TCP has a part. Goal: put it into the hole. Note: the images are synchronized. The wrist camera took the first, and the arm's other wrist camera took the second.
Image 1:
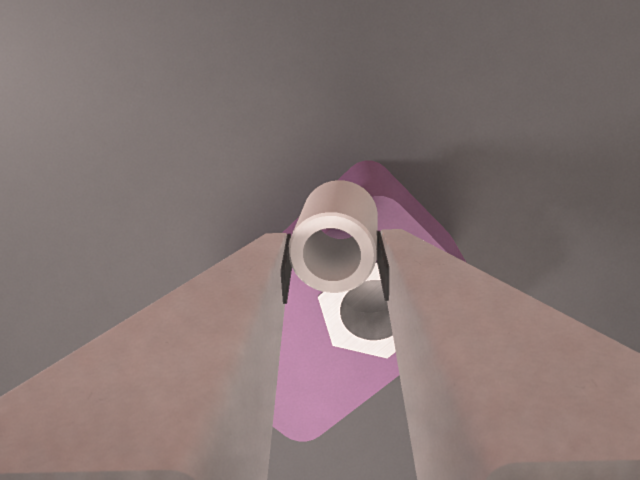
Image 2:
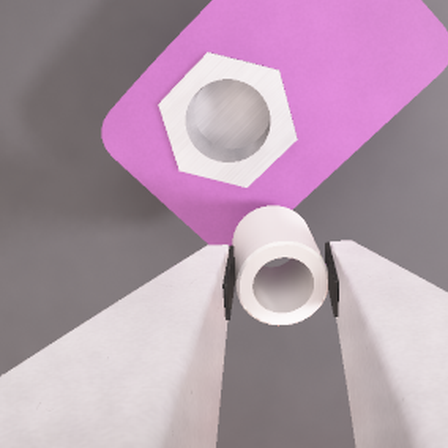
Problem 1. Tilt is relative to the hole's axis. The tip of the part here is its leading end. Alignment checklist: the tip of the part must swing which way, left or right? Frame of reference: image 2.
right

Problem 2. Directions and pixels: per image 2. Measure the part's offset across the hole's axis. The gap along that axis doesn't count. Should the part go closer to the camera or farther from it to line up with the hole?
Closer

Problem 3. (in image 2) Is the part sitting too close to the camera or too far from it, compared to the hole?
Too far

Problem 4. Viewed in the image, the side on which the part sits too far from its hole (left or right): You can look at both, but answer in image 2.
Right
